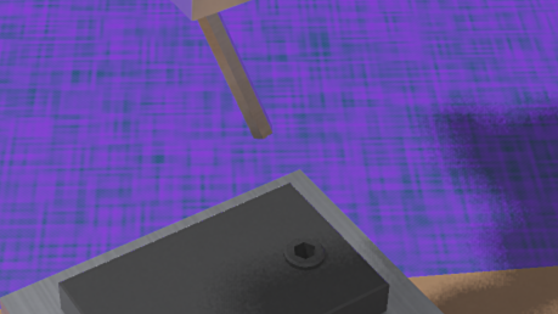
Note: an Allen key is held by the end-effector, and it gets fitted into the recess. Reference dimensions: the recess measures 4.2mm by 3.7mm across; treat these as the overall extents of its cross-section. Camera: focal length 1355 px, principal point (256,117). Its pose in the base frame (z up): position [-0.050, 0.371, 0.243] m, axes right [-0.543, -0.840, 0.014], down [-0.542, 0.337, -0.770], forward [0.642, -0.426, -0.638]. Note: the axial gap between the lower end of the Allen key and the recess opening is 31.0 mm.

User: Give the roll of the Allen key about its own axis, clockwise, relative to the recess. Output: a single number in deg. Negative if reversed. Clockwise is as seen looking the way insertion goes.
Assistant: 0
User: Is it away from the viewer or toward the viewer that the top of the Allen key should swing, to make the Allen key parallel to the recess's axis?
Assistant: toward
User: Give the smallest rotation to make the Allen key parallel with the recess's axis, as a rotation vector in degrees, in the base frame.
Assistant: [17, -14, 0]
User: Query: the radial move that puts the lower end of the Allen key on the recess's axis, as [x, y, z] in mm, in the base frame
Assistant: [-0.3, -9.2, 0.0]
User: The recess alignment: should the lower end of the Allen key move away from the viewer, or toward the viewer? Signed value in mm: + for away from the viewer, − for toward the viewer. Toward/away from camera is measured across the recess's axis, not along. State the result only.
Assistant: 5.1
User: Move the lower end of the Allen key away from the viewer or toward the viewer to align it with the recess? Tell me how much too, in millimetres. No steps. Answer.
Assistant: away, 5.1 mm
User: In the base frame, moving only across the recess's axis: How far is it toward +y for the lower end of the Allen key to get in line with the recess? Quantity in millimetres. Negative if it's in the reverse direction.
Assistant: -9.2
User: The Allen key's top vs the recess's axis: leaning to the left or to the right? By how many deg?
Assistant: left, 21°
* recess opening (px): (304,250)
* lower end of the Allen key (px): (263,133)
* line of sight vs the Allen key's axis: 55°
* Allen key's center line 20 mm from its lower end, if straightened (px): (265,31)
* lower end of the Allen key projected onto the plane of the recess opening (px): (260,269)
